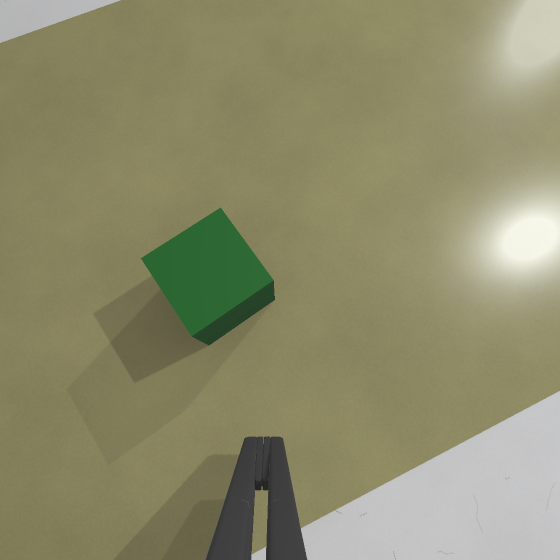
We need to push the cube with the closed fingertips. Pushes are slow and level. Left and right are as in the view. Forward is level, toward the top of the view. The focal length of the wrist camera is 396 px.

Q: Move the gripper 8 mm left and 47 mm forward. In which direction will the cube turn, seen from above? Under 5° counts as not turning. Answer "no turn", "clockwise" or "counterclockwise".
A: counterclockwise
